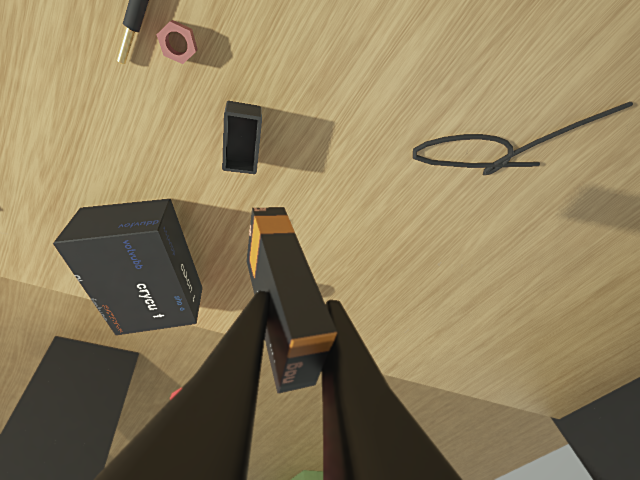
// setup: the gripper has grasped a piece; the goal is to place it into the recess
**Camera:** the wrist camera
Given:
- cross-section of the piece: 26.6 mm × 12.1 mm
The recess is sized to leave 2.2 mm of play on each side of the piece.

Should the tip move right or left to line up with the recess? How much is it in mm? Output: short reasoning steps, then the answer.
Tip at (264, 234), recess at (241, 145)
Gap along the axis ≈ 80.7 mm
Pushed straight in, it lands at (260, 152)
Its miss has a component of 19.3 px right
Scale that way ≈ 1.77 px/mm
Offset = 19.3 / 1.77 = 10.9 mm
Answer: 10.9 mm left
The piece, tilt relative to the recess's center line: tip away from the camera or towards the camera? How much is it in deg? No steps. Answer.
3 deg towards
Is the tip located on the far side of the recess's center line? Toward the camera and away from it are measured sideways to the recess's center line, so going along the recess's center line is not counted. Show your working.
Tip at (264, 234), recess at (241, 145)
Gap along the axis ≈ 80.7 mm
Pushed straight in, it lands at (260, 152)
Its miss has a component of 5.8 px away from the camera
Scale that way ≈ 1.66 px/mm
Offset = 5.8 / 1.66 = 3.5 mm
Answer: Yes
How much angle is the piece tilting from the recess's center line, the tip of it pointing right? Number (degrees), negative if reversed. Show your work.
Tip at (264, 234)
50 mm back along its center line: (298, 344)
If it were straight, that would be at (269, 343)
The difference has a component of 30.2 px right
At about 3.56 px/mm, that's 30.2 / 3.56 = 8.5 mm
Its back end leans asin(8.5 / 50) = 10° that way, so its tip points left
Answer: -10
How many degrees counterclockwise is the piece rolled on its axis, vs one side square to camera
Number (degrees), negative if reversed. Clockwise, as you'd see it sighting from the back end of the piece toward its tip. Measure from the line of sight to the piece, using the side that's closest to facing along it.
-19
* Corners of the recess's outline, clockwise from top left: (227, 115), (258, 120), (253, 171), (225, 168)
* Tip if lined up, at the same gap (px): (235, 227)
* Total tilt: 10 deg
